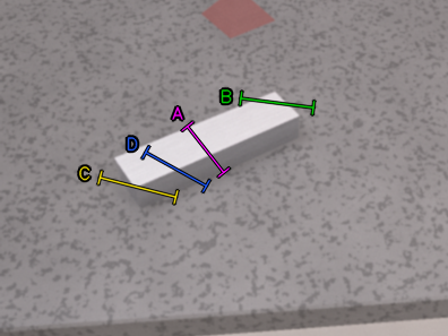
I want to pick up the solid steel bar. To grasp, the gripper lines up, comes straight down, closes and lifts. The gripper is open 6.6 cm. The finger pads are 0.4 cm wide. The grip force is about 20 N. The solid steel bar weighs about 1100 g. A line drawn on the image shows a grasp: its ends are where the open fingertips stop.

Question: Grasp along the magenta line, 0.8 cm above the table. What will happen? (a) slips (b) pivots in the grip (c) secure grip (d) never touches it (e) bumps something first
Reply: c
